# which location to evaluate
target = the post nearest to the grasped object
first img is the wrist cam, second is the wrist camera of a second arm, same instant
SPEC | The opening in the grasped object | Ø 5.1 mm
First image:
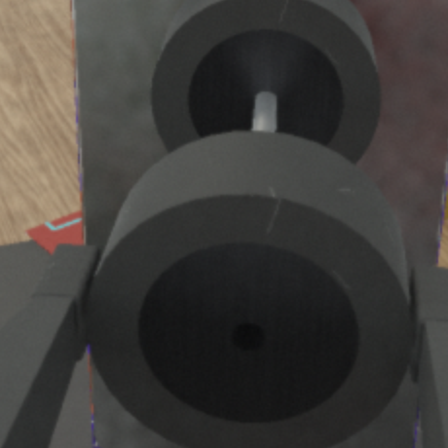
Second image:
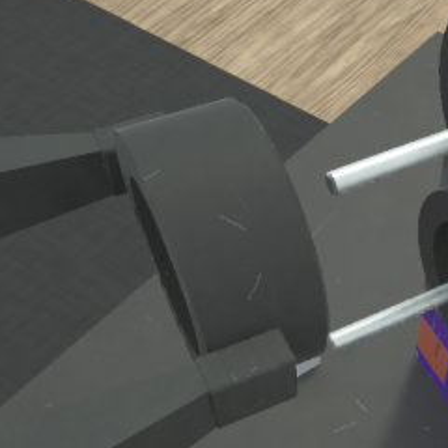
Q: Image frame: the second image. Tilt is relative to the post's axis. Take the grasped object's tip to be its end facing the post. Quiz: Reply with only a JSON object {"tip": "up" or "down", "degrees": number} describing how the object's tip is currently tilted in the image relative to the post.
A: {"tip": "down", "degrees": 2}
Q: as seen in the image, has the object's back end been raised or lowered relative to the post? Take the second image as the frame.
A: it's been raised.
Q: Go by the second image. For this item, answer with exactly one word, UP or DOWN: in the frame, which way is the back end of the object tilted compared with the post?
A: UP
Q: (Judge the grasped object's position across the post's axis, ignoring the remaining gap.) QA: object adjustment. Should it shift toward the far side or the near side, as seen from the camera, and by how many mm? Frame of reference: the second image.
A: Near side, 4 mm
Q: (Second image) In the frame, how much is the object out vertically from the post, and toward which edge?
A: 4 mm, toward the bottom edge
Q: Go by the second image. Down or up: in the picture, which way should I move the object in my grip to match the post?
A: up
